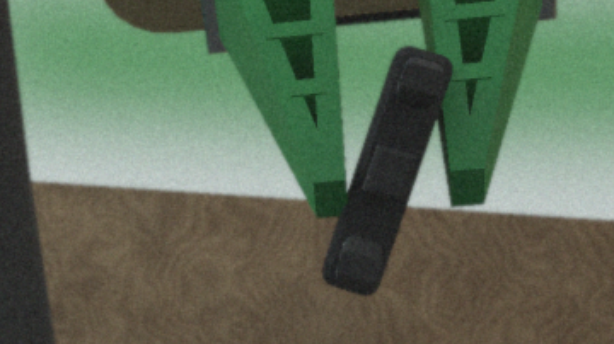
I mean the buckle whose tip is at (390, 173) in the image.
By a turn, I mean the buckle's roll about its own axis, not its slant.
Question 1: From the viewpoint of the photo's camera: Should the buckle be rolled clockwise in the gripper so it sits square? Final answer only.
No
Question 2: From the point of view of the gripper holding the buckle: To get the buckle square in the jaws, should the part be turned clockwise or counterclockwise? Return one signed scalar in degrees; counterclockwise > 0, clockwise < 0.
-23
